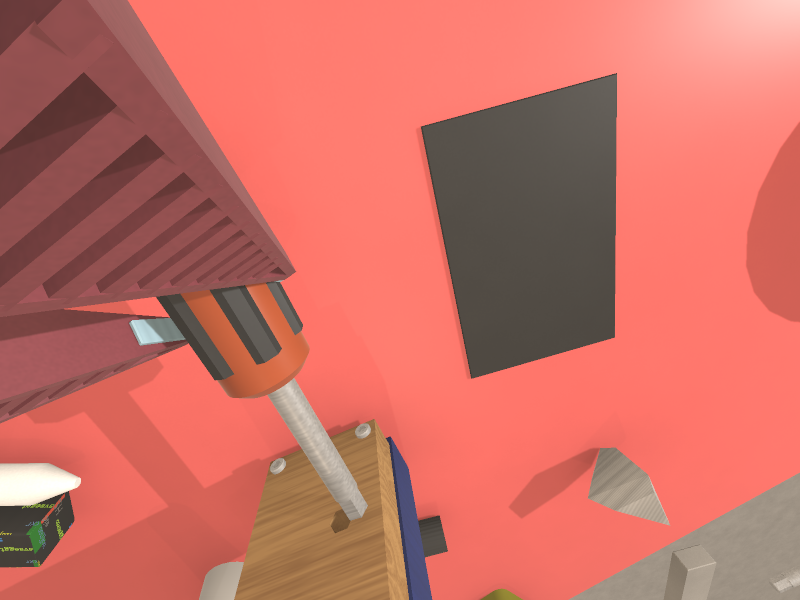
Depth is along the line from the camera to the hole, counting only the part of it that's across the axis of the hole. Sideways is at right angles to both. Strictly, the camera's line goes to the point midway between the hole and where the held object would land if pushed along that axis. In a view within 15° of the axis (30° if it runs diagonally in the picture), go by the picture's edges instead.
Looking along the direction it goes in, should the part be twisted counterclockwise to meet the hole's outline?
Yes.
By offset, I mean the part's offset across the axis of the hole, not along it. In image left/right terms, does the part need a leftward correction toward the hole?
Yes
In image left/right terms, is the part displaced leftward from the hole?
No
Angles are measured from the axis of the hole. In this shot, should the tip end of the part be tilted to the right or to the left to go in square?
It should be tilted to the right.
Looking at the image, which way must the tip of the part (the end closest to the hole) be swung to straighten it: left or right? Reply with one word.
right
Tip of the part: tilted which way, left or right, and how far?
3° to the left
